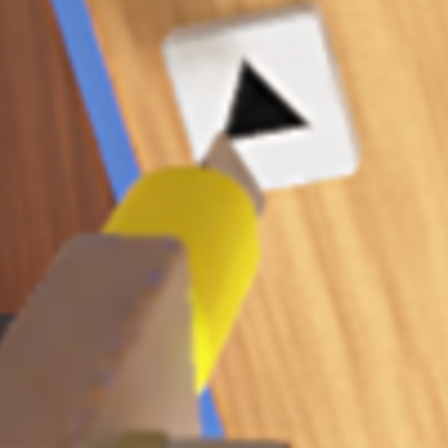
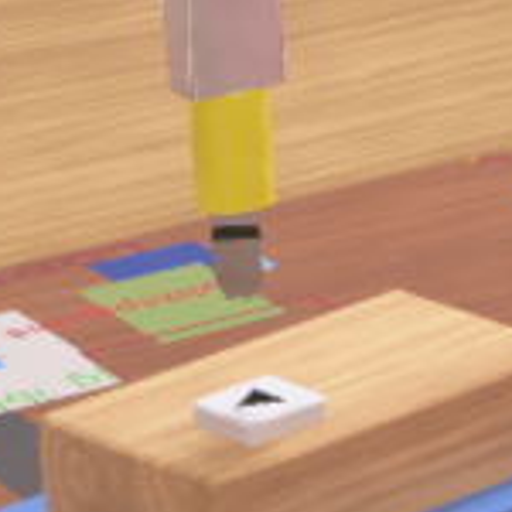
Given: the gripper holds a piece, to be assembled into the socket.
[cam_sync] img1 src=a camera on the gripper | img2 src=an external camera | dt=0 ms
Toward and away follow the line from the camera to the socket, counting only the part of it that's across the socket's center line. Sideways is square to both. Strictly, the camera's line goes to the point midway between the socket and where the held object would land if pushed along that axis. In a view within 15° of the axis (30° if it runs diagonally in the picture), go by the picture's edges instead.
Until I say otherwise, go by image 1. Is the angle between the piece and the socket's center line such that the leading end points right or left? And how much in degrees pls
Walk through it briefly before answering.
Leading end at [230, 162]
30 mm back along its center line: [121, 363]
If it were straight, that would be at [121, 363]
The difference has a component of 0.0 px right
At about 18.42 px/mm, that's 0.0 / 18.42 = 0.0 mm
Its back end leans asin(0.0 / 30) = 0° that way
Answer: 0 deg

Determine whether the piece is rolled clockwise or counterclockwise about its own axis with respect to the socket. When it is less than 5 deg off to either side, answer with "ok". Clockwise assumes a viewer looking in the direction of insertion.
Clockwise

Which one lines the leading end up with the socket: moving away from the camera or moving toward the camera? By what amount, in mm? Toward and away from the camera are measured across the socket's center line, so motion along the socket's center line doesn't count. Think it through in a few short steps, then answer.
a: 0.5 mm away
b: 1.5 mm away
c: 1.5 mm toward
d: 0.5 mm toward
Image 1: leading end at [230, 162], socket at [258, 109]
Image 2: leading end at [240, 296], socket at [258, 398]
Let g be the gap along the axis, d the offset away from image 1's camera, and s the offset to the right in image 1
s ≈ 0.0 mm
In image 1 it looks 4.0 mm out along the axis: 0.4 g + 0.92 d = 4.0
In image 2 it looks 12.6 mm out along the axis: 0.93 g - 0.02 d + 0.36 s = 12.6
Solving: g = 13.5 mm, d = -1.5 mm
Answer: b

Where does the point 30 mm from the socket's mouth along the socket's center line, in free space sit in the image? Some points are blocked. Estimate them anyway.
[166, 281]

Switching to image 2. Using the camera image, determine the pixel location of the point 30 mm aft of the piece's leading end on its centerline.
[225, 62]

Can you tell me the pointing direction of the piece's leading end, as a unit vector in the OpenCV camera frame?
[0.04, 0.95, 0.31]

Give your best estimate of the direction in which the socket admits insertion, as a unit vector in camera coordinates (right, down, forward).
[0.04, 0.95, 0.31]

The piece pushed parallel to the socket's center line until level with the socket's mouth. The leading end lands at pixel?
[247, 399]

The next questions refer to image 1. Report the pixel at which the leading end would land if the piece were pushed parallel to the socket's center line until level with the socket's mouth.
[266, 93]

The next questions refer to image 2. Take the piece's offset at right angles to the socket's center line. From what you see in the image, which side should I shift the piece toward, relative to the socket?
The right

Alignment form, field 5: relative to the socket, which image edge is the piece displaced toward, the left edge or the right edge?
Left edge

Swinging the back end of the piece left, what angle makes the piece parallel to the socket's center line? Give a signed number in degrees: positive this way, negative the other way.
0
